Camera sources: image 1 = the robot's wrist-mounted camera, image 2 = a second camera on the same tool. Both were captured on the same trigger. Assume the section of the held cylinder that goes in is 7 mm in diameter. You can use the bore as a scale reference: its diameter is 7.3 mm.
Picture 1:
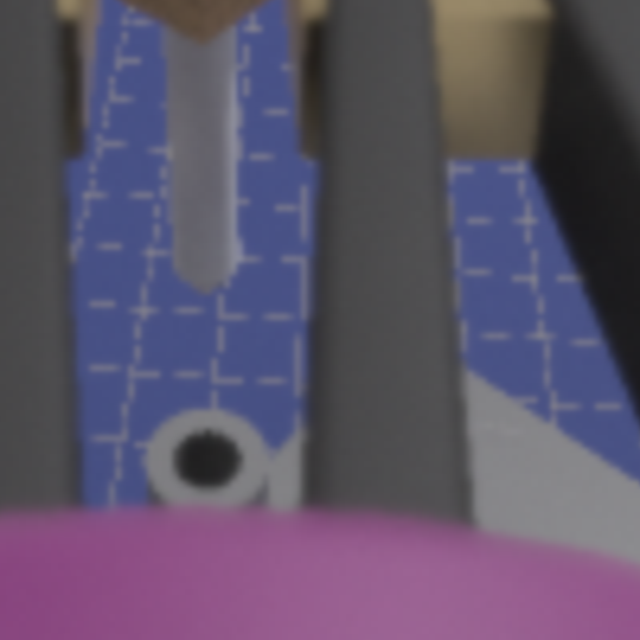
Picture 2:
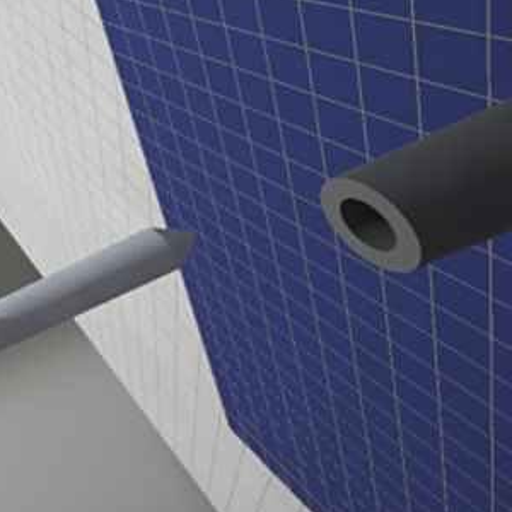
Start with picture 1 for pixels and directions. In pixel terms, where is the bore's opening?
x=207, y=459

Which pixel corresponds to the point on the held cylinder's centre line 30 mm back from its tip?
x=200, y=66

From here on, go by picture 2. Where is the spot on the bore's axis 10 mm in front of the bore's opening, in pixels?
x=274, y=264

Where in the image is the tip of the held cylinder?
x=193, y=234

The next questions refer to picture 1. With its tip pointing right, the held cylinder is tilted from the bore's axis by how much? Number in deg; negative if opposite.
1

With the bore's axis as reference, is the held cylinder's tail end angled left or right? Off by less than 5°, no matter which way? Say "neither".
neither

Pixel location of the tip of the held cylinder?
x=206, y=289

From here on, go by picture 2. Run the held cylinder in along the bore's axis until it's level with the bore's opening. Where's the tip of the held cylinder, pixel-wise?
x=289, y=190

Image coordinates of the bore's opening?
x=367, y=224

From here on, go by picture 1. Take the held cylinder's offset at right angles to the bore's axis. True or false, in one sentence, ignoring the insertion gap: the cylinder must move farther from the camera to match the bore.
False, it must not move farther from the camera.

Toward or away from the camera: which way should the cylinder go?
Toward the camera

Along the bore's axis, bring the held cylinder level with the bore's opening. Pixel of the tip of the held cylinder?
x=205, y=369

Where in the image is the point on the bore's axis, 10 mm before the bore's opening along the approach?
x=207, y=393

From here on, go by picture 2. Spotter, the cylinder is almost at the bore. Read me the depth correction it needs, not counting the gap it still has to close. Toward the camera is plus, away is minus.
+8.9 mm

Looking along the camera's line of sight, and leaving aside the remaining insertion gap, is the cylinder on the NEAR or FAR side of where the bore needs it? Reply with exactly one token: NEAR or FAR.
FAR
